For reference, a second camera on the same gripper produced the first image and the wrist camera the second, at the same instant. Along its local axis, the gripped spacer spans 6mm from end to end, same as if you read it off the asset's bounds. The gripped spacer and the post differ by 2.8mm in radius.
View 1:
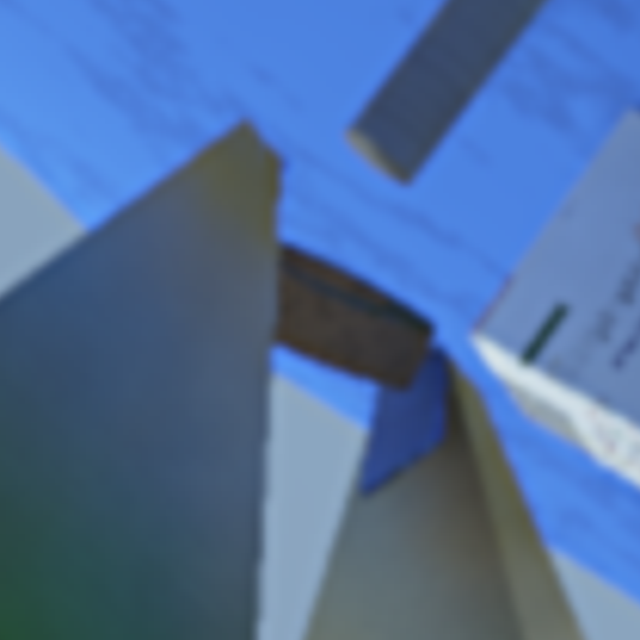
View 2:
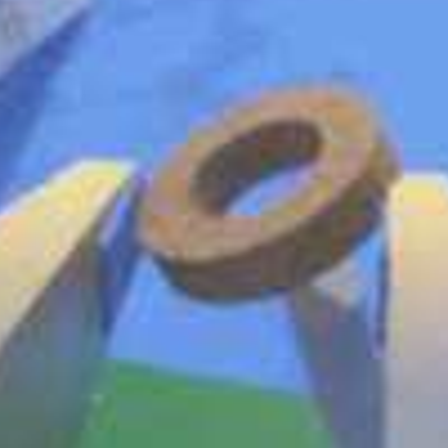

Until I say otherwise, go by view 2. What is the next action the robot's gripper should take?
Swing the gripped spacer's back end 11° right and 17° towards the camera, pivoting on its leading end. Then guide it straight on.
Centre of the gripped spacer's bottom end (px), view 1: x=319, y=270
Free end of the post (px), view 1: x=377, y=159
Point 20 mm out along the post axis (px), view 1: x=239, y=342
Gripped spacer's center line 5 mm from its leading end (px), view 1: x=295, y=322
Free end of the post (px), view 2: x=322, y=288
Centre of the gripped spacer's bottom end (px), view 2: x=281, y=216
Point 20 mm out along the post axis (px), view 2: x=283, y=146
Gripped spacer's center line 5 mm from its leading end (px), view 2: x=257, y=172
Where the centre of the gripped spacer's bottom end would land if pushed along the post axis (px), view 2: x=302, y=288
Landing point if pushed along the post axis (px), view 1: x=392, y=172
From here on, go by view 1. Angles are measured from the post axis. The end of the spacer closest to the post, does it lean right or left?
It leans left.
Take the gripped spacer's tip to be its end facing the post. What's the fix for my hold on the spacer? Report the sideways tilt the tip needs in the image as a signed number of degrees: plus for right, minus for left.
12°
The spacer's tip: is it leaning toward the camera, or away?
toward
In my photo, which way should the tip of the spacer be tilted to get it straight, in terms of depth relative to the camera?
Away from the camera
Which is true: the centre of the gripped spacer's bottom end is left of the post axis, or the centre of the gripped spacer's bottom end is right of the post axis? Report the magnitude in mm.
Right, 1.8 mm
